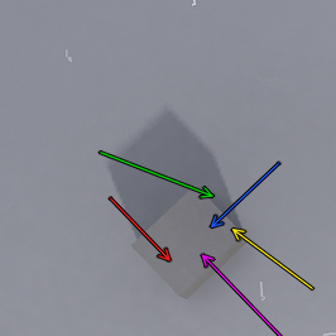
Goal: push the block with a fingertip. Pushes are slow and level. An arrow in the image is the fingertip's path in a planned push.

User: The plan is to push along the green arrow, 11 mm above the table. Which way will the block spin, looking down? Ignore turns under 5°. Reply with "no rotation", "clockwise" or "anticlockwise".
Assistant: clockwise
